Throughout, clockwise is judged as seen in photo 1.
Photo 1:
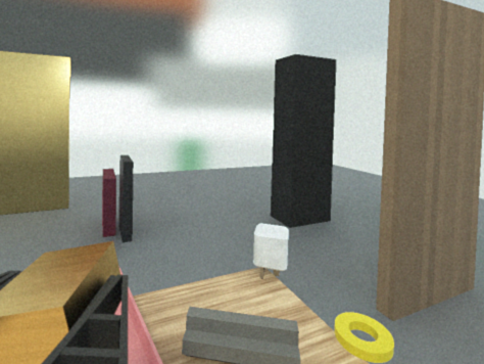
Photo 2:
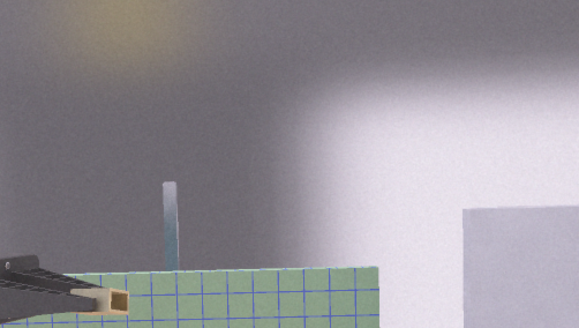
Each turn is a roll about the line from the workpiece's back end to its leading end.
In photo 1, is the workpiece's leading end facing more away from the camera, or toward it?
away
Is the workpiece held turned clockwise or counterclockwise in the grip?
counterclockwise
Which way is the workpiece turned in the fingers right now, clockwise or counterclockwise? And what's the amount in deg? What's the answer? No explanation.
counterclockwise, 12°
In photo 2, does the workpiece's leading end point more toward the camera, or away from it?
toward
